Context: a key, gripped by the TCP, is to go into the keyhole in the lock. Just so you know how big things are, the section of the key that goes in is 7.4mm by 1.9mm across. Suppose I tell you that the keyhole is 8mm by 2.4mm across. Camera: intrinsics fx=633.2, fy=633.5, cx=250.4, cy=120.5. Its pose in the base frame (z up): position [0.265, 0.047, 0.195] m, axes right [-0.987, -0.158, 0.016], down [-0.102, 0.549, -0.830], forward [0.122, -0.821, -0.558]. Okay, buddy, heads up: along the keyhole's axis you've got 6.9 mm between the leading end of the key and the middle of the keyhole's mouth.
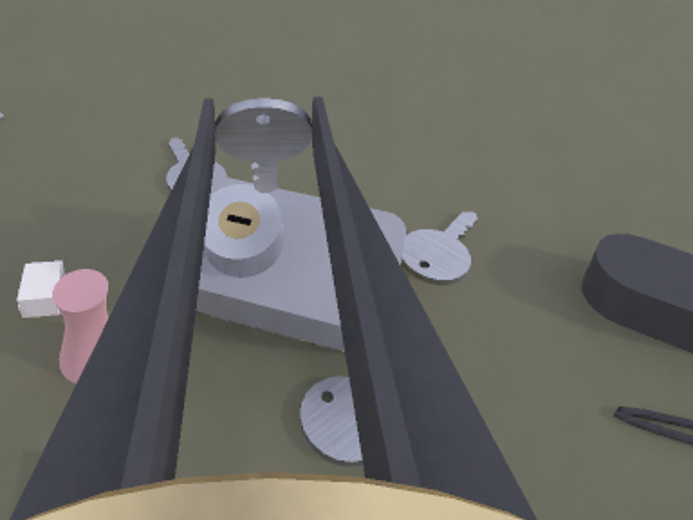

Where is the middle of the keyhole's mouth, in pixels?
[239, 220]
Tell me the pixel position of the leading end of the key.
[264, 190]
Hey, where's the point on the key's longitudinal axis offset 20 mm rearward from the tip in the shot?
[264, 157]
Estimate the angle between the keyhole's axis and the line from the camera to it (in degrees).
29
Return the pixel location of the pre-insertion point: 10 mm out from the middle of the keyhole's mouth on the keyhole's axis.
[235, 204]
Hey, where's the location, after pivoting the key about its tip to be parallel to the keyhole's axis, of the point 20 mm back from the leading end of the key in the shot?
[260, 155]
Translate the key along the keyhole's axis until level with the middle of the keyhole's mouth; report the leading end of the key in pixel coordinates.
[266, 201]
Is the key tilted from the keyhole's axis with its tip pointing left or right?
Left
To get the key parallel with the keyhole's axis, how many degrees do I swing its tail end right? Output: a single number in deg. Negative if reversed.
-3
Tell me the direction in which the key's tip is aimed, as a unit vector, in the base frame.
[0.01, -0.35, -0.94]
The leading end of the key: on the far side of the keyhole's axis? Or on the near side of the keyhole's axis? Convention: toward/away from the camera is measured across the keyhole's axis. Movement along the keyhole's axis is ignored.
Far side
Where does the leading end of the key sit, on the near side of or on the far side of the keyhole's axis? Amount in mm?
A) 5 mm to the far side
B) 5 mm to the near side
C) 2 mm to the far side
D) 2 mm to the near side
A
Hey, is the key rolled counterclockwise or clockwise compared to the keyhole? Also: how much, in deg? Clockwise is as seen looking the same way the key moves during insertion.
16° counterclockwise
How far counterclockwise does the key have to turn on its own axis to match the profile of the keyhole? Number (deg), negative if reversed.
-16
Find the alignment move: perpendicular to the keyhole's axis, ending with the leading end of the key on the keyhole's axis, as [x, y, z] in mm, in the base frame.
[7.7, 7.0, -2.8]
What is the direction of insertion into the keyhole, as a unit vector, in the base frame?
[-0.05, -0.33, -0.94]
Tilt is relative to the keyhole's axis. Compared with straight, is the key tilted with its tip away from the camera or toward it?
It's tilted with its tip away from the camera.
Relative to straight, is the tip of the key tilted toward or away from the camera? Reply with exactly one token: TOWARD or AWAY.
AWAY
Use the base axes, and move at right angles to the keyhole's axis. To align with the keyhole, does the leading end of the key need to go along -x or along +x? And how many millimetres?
8 mm +x
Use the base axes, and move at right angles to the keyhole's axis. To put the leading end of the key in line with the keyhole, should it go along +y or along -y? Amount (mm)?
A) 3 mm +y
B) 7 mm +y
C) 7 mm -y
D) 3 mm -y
B
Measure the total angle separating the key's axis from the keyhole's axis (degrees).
4
